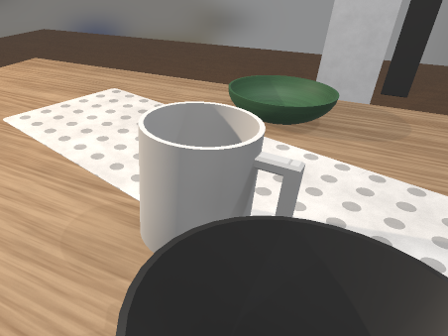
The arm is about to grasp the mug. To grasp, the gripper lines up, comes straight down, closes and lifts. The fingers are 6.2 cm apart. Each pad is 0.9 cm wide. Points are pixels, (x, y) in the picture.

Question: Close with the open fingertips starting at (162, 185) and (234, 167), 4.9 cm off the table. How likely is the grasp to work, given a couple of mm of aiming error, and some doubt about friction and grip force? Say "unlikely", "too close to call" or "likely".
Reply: unlikely
